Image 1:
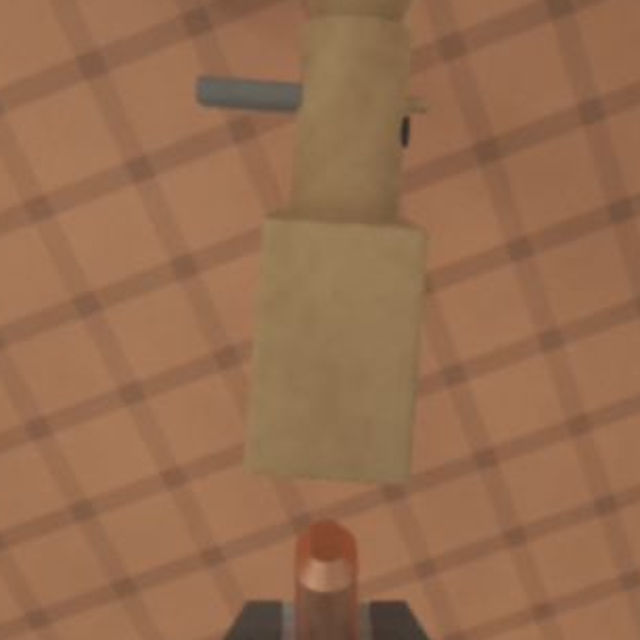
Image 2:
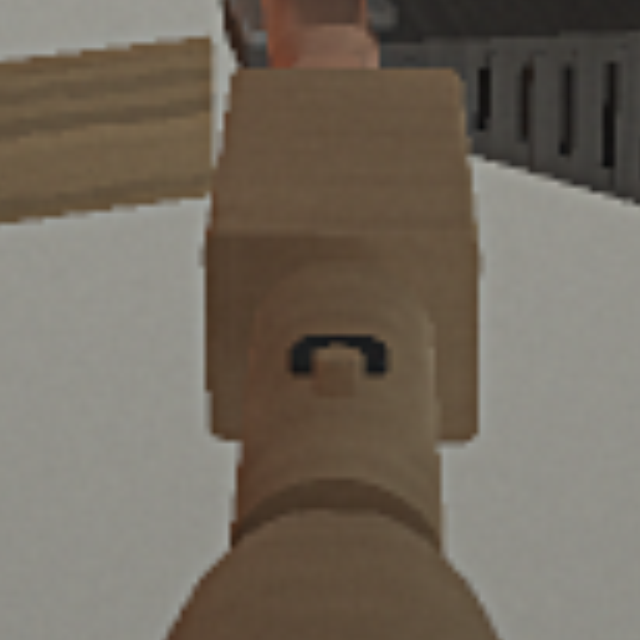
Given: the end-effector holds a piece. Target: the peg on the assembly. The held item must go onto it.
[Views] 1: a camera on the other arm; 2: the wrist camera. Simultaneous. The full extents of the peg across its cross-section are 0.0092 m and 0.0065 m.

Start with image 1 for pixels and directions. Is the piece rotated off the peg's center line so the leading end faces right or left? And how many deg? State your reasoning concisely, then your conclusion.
Leading end at (326, 436)
30 mm back along its center line: (349, 139)
If it were straight, that would be at (326, 138)
The difference has a component of 23.5 px right
At about 10.21 px/mm, that's 23.5 / 10.21 = 2.3 mm
Its back end leans asin(2.3 / 30) = 4° that way, so its leading end points left
Answer: Left, 4 deg

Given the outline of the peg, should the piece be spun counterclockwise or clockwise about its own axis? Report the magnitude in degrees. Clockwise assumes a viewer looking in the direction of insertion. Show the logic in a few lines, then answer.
Across its leading end, its midline runs from (254, 430) to (398, 441)
Matched to the peg, that would run from (254, 430) to (398, 441)
So it's rolled about 0°
Answer: 0 deg

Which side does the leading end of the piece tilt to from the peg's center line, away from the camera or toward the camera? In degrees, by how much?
Toward, 8 deg
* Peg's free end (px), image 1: (326, 540)
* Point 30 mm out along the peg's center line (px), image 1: (326, 257)
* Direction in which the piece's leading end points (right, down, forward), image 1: [-0.08, 1.00, -0.01]
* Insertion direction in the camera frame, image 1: [0.00, 0.99, 0.12]
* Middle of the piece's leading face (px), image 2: (346, 154)
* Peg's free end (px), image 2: (327, 71)
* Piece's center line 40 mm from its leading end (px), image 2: (336, 557)
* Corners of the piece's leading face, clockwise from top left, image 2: (230, 65), (461, 66), (460, 243), (234, 241)
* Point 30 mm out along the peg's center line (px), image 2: (377, 322)
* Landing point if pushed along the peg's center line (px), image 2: (329, 71)
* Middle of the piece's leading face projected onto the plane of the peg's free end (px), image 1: (326, 541)

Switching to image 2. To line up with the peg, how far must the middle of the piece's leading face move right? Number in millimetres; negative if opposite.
-0.2

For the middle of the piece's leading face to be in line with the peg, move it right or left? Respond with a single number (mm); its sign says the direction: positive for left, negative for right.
0.2
